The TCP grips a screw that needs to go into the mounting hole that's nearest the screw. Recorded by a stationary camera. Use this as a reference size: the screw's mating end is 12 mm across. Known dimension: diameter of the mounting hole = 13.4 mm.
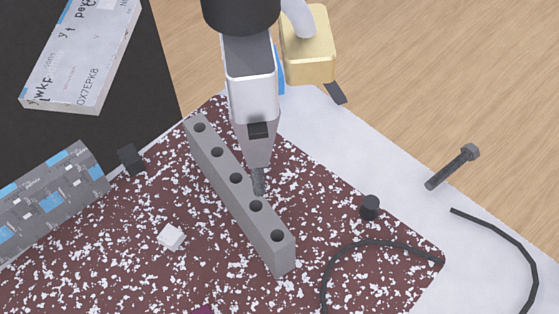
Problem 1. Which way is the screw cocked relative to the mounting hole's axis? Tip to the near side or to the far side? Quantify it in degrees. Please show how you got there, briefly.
If it were straight, the screw would be seen about 29° from end-on
It's seen about 29° from end-on
Its rear end leans 29 - 29 = 0°
Answer: 0°
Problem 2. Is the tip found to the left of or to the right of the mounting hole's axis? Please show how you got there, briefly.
Tip at (259, 191), mounting hole at (255, 205)
Gap along the axis ≈ 26.8 mm
Pushed straight in, it lands at (260, 205)
Its miss has a component of 5.1 px right
Scale that way ≈ 1.03 px/mm
Offset = 5.1 / 1.03 = 5.0 mm
Answer: Right
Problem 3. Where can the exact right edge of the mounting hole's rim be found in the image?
(262, 205)
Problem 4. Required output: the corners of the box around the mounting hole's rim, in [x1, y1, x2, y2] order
[249, 199, 262, 211]
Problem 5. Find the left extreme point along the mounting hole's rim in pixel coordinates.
(249, 206)
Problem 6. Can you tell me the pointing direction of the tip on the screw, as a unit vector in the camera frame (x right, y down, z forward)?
[0.02, 0.54, 0.84]
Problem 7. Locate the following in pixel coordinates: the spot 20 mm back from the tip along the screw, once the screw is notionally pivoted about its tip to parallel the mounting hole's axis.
(258, 180)
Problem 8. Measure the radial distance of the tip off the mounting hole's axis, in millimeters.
4.9
